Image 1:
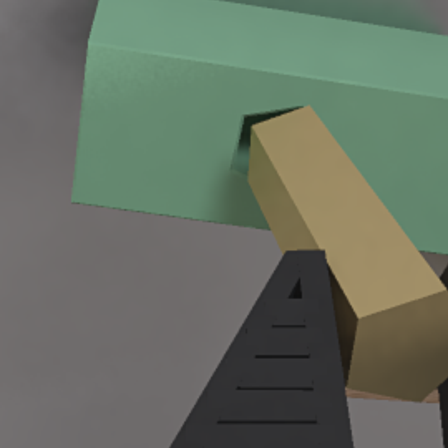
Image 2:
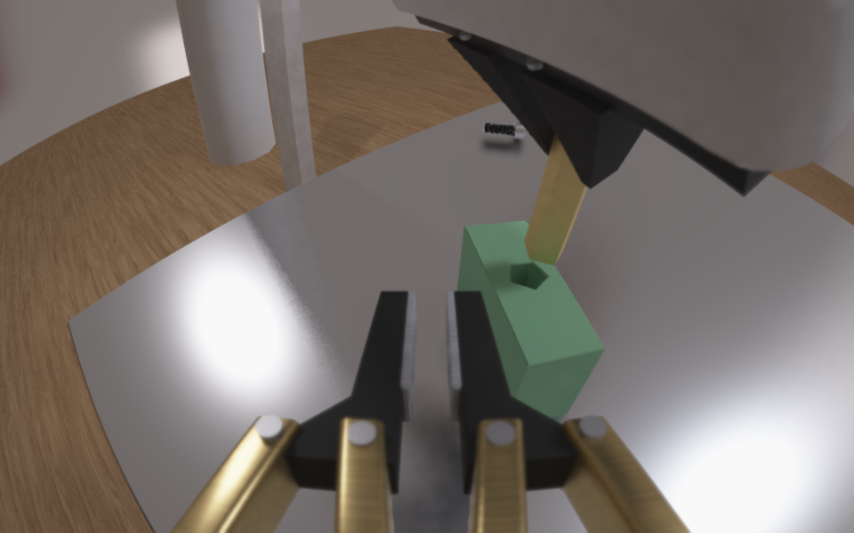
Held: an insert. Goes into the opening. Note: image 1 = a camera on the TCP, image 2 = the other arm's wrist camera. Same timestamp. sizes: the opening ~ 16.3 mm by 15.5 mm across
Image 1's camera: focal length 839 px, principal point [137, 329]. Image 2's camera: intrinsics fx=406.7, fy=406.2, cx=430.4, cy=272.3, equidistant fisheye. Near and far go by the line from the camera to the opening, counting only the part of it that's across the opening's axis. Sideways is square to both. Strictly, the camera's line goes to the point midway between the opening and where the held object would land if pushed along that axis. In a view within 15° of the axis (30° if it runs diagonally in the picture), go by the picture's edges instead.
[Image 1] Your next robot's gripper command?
Tilt the insert's rear end 6° left and 4° towards the camera, pivoting on its tip. Turn it 9° clockwise, as seen from its rear end. Shift the insert 2.1 mm left and 3.8 mm away from the camera. Then slide it straight in.
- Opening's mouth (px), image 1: [275, 149]
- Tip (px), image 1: [289, 152]
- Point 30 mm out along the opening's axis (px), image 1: [298, 223]
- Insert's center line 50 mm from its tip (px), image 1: [390, 317]
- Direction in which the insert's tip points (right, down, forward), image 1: [-0.10, -0.57, 0.82]
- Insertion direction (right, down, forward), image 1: [0.02, -0.56, 0.83]
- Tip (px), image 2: [543, 250]
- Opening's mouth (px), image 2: [527, 274]
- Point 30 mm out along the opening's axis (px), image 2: [542, 212]
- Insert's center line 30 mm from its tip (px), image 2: [564, 189]
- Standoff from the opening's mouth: 11.8 mm
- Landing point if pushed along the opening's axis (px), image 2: [537, 272]
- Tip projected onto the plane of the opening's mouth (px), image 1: [281, 127]
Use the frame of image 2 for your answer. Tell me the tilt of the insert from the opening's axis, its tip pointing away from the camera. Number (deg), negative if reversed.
6
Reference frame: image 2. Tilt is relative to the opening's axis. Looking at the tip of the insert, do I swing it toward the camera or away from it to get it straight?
Toward
